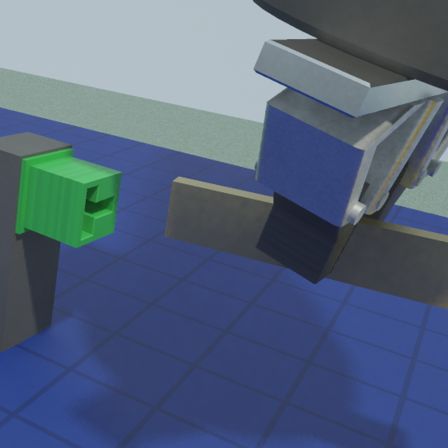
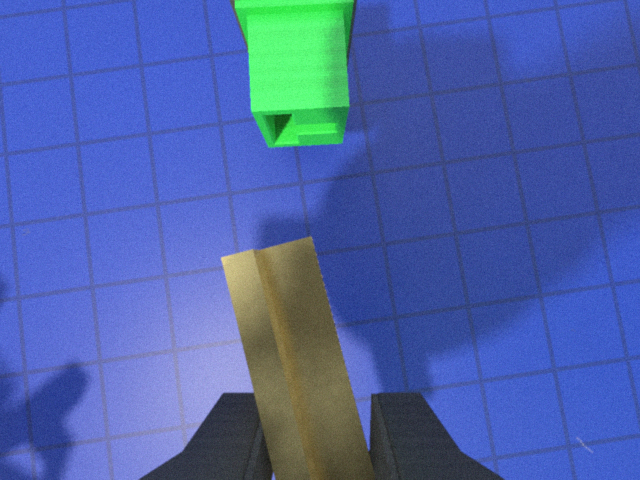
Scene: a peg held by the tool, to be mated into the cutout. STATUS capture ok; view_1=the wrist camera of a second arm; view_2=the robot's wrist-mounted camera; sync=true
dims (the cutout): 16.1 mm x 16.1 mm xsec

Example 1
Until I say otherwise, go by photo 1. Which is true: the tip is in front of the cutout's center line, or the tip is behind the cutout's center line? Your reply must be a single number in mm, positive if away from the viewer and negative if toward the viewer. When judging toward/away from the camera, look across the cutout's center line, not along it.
-10.8
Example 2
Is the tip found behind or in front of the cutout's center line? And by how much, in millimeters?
10.8 mm in front
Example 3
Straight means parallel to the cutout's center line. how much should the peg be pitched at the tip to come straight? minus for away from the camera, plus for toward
-11°
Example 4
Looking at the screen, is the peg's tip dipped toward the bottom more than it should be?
Yes
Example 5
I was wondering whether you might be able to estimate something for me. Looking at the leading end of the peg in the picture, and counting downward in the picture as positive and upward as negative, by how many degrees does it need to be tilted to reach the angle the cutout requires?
-5°
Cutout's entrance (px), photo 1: (99, 209)
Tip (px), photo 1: (177, 201)
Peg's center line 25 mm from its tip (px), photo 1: (268, 223)
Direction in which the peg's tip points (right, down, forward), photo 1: [-0.90, -0.21, 0.39]
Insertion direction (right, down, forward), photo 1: [-0.79, -0.26, 0.56]
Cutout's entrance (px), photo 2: (303, 129)
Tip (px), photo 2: (273, 247)
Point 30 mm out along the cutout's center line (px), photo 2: (309, 251)
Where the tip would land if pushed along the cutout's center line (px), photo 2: (266, 105)
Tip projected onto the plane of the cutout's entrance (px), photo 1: (92, 174)
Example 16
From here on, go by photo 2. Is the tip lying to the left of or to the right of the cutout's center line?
Left
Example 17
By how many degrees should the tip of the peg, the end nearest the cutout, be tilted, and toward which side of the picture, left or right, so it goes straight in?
12° to the right
